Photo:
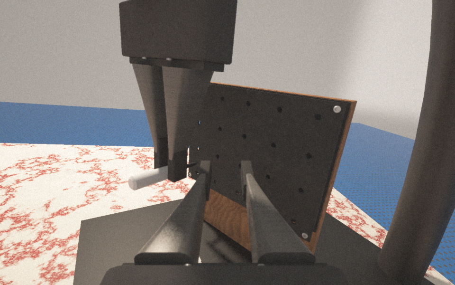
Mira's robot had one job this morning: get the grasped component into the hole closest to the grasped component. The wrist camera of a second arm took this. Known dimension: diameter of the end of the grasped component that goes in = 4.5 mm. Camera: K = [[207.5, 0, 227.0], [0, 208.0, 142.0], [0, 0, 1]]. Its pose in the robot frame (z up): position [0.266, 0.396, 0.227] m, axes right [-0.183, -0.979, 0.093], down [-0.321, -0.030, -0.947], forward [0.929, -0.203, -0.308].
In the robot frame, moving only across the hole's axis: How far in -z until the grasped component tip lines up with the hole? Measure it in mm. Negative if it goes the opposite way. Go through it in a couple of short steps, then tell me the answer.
Move down in the image ≈ 1.1 mm, along [-0.41, -0.34, -0.85]
Move away from the camera ≈ 0.7 mm, along [0.65, 0.55, -0.53]
z: 1.1 × -0.85 + 0.7 × -0.53 = -1.3 mm
Final answer: +1.3

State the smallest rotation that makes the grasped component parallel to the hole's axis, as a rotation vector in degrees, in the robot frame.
[-1, -1, -1]

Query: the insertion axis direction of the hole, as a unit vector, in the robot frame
[0.64, -0.76, 0.00]

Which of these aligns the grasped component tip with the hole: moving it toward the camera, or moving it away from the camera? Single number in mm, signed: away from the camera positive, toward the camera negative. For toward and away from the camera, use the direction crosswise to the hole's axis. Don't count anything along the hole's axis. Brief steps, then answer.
Leading end at (197, 162), hole at (217, 156)
Gap along the axis ≈ 34.0 mm
Pushed straight in, it lands at (217, 155)
Its miss has a component of 0.4 px toward the camera
Scale that way ≈ 0.56 px/mm
Offset = 0.4 / 0.56 = 0.7 mm
Final answer: +0.7
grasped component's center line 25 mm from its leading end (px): (180, 168)
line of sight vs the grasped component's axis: 49°
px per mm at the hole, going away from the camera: 0.6
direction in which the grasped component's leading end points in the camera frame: [0.62, -0.16, 0.77]
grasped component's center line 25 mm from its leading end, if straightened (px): (180, 168)
